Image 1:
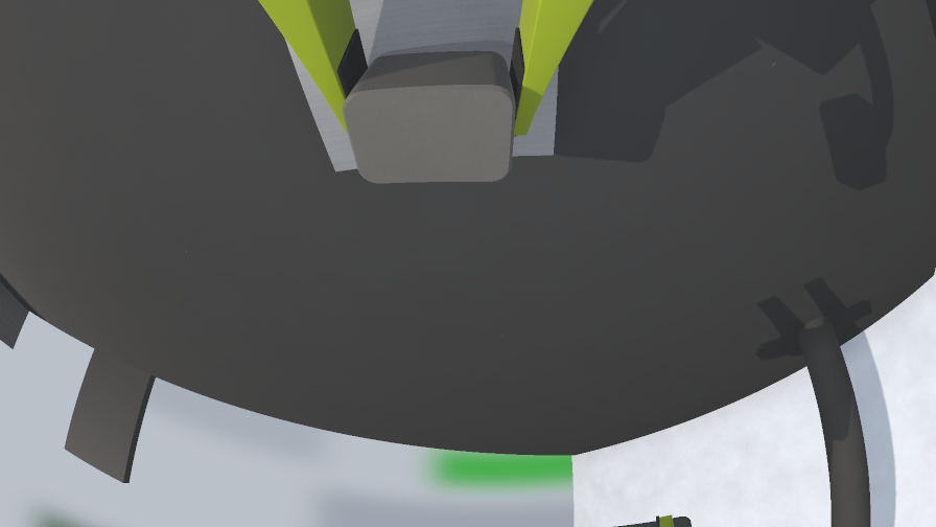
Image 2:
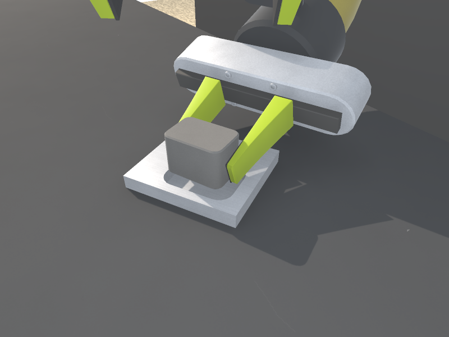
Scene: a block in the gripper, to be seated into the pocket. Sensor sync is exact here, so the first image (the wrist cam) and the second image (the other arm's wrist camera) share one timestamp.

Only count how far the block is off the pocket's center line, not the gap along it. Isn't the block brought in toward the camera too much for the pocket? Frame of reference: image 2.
No

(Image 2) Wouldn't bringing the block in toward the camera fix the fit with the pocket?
Yes

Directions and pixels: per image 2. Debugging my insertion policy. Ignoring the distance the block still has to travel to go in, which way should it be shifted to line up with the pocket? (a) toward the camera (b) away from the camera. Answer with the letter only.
a

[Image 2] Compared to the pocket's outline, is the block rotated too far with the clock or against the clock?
with

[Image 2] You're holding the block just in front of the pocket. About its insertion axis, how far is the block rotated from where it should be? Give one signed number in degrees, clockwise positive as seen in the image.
+4°

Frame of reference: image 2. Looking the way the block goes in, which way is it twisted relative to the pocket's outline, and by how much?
Clockwise, 4°

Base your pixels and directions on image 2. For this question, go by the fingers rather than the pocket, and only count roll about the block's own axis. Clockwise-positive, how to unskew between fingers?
+3°

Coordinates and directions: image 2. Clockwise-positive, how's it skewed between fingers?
-3°

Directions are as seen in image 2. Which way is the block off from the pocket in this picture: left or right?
left
